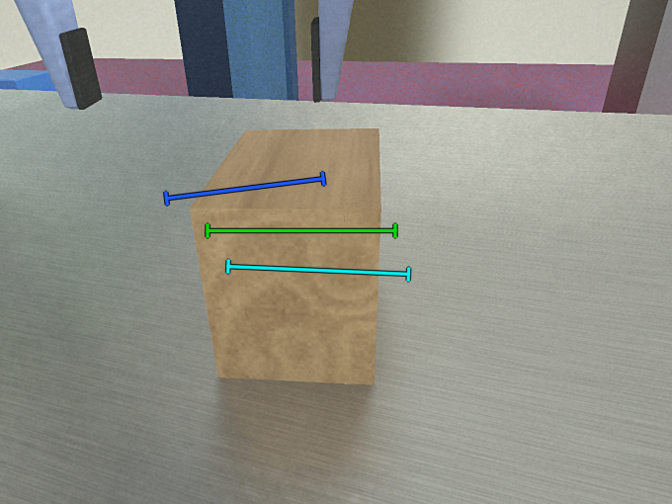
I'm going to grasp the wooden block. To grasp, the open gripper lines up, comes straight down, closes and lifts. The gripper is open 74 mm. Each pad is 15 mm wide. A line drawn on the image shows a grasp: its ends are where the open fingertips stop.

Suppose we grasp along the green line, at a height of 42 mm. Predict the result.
It's held firmly, and lifts cleanly.
